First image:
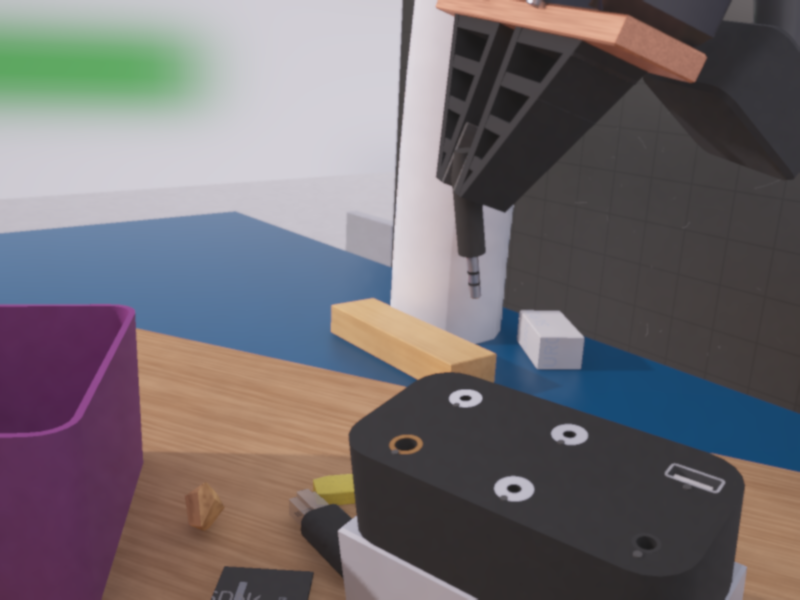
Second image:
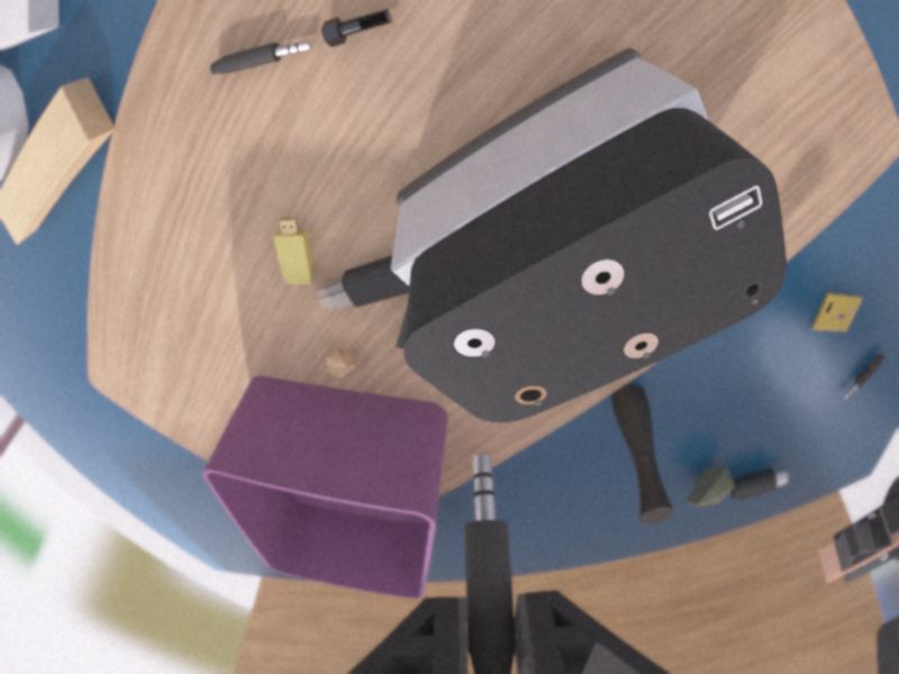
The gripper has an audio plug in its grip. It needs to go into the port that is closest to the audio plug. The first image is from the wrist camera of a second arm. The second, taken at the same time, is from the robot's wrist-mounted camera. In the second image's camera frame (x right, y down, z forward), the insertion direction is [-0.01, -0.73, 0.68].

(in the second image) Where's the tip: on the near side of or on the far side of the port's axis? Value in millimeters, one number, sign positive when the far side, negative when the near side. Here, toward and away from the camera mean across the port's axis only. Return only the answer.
-4
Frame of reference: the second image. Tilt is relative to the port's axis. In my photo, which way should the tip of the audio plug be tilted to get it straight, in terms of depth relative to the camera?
Away from the camera
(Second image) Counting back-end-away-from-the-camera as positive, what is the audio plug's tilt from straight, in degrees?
3 degrees
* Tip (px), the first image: (475, 297)
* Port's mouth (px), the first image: (465, 398)
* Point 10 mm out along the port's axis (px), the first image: (464, 369)
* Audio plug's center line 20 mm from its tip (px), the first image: (470, 232)
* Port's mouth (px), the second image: (474, 343)
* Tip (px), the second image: (481, 455)
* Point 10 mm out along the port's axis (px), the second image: (476, 375)
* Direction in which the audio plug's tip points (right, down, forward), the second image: [-0.02, -0.77, 0.64]
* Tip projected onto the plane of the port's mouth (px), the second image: (473, 331)
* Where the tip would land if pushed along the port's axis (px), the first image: (477, 395)
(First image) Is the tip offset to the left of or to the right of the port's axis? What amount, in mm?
4 mm right
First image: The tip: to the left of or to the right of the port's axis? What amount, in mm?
4 mm right
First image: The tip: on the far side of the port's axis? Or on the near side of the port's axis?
Far side
